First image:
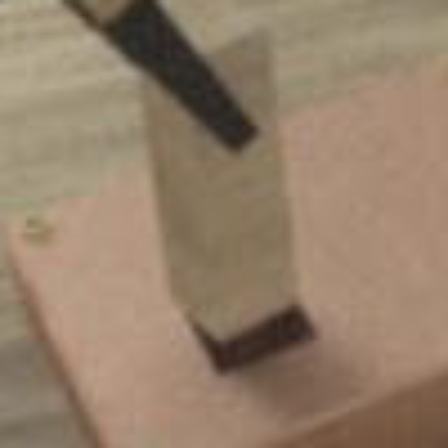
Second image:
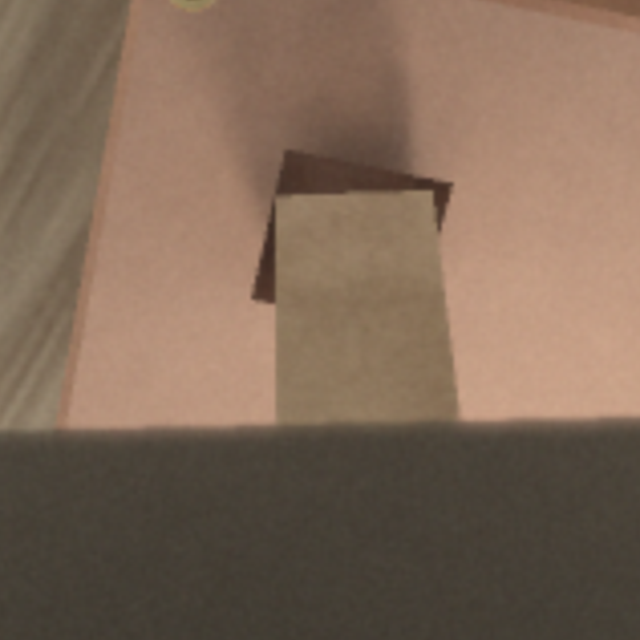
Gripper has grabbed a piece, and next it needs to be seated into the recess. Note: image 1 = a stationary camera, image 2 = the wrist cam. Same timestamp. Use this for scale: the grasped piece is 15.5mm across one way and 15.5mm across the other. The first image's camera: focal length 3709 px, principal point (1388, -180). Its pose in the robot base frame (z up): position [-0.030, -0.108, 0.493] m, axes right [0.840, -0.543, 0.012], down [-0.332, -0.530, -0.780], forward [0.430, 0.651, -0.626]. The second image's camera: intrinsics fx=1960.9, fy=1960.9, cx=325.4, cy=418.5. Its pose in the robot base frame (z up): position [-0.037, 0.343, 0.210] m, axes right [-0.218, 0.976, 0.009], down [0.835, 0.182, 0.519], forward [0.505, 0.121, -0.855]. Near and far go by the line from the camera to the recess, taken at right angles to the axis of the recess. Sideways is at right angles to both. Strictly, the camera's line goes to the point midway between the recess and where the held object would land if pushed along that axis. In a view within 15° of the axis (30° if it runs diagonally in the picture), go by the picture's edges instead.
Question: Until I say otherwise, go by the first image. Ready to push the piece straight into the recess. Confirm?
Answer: Not yet. Swing the piece's rear end 5 degrees to the left and 3 degrees toward the viewer, pivoting on its tip. Roll it 14 degrees clockwise, as seen from its rear end. Move the piece 1.7 mm to the right. Then push it straight in.
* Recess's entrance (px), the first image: (251, 324)
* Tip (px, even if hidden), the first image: (234, 300)
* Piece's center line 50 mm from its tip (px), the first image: (205, 69)
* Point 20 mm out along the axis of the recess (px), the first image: (230, 241)
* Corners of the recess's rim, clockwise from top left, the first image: (183, 312), (283, 273), (319, 336), (218, 377)
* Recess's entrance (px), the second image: (350, 242)
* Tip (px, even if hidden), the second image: (355, 257)
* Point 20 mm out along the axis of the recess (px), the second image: (354, 334)
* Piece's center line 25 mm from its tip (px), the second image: (364, 404)
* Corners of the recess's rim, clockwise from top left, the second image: (285, 149), (453, 183), (412, 330), (250, 299)
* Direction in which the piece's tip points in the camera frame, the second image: [-0.02, -0.61, 0.80]
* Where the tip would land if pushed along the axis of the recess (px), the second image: (354, 228)
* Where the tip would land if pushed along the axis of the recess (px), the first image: (241, 328)
